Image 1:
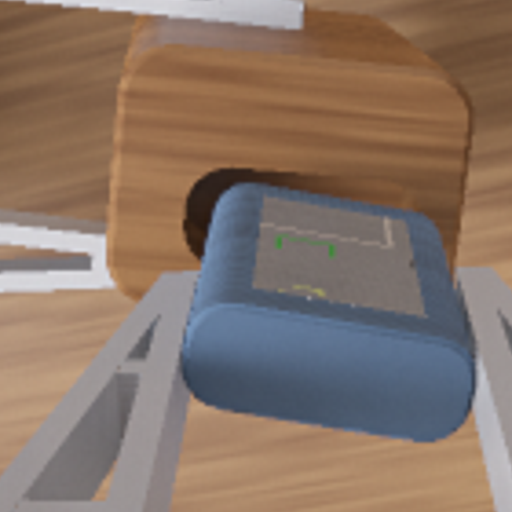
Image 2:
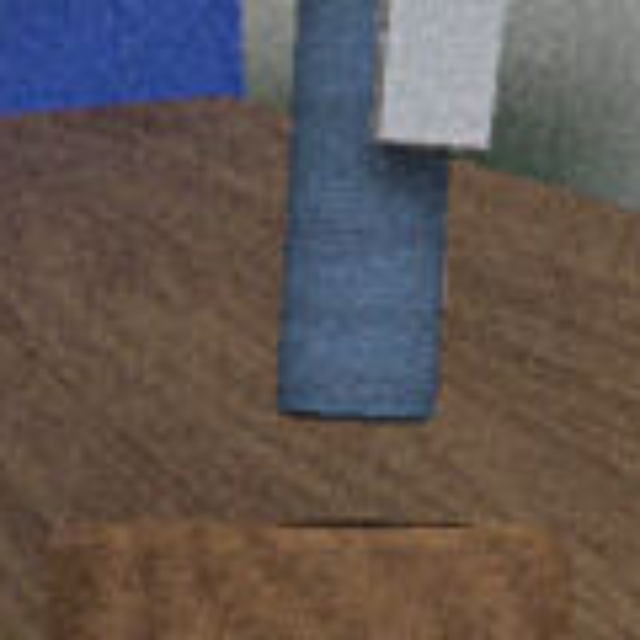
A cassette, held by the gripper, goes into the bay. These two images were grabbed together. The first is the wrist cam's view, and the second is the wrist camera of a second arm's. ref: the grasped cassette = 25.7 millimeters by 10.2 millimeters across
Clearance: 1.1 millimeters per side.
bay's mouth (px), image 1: [303, 225]
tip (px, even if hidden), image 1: [326, 238]
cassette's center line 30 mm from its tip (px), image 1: [328, 338]
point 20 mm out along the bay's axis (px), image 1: [320, 274]
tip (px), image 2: [360, 412]
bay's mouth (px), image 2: [370, 523]
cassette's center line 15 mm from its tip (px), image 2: [373, 192]
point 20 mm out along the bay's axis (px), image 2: [370, 227]
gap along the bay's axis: 7.5 mm
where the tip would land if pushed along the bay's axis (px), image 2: [360, 523]
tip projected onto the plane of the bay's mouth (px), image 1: [319, 222]

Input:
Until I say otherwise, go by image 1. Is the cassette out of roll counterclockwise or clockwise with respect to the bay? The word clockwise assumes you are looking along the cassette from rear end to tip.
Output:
clockwise

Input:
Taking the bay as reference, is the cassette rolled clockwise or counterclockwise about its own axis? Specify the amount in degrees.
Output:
clockwise, 4°

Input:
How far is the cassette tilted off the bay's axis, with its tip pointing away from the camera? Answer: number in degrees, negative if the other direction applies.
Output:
0

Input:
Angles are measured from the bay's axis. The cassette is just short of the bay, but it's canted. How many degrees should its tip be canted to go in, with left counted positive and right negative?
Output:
+6°

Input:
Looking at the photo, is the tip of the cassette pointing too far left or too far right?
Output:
It's pointing too far right.

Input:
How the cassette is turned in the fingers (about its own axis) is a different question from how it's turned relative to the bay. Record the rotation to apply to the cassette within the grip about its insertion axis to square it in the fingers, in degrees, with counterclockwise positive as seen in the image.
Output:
+11°

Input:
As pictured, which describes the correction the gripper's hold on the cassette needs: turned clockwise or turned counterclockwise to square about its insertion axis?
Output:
It needs to be turned counterclockwise.

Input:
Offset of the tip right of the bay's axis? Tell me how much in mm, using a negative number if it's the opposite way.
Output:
1.9

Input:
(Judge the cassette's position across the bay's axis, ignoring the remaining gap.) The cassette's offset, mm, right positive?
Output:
1.9 mm
